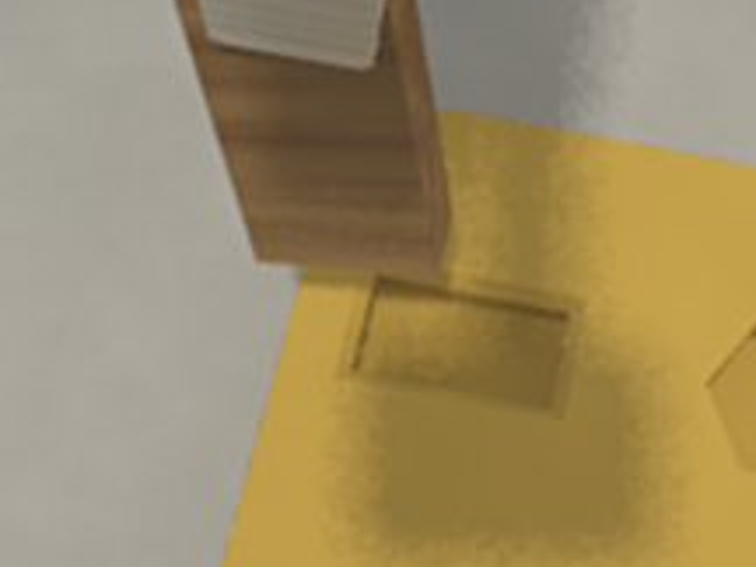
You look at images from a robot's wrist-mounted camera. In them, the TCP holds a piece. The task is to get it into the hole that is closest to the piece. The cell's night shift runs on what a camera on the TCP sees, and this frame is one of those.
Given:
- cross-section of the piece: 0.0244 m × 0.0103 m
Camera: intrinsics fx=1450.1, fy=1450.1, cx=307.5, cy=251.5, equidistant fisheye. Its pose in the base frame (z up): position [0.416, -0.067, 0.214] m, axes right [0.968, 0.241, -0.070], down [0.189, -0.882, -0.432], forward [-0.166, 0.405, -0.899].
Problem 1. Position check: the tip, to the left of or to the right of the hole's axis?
left
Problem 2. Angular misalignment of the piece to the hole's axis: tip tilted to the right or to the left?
right
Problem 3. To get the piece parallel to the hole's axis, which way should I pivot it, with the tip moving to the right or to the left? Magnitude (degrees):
left, 7°
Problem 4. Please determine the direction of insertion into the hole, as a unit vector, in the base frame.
[0.00, 0.00, -1.00]
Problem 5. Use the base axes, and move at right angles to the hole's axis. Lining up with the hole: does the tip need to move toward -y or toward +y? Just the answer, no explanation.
+y
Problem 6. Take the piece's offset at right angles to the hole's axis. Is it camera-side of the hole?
No.
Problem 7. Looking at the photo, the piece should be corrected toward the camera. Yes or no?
Yes
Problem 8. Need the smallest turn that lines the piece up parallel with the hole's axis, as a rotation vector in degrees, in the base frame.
[14, 11, 0]
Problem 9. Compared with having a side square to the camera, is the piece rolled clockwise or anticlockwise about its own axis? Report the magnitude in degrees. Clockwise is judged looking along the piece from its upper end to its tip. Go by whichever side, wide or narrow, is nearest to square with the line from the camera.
clockwise, 23°
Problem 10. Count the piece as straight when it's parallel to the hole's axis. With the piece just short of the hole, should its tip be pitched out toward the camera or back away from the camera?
Back away from the camera
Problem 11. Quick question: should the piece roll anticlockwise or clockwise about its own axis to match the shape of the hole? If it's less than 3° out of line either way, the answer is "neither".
neither
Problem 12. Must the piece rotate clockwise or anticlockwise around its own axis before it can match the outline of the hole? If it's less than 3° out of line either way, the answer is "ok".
ok
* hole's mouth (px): [462, 336]
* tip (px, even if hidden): [355, 244]
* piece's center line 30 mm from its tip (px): [314, 72]
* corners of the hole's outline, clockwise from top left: [374, 269], [571, 307], [552, 406], [350, 365]
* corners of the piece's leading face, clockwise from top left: [282, 216], [445, 225], [433, 273], [266, 262]
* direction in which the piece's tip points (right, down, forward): [0.18, 0.66, 0.72]
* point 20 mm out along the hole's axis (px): [466, 279]
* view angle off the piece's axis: 43°
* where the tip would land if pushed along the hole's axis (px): [363, 323]
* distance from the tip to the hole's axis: 14.7 mm
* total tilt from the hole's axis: 18°
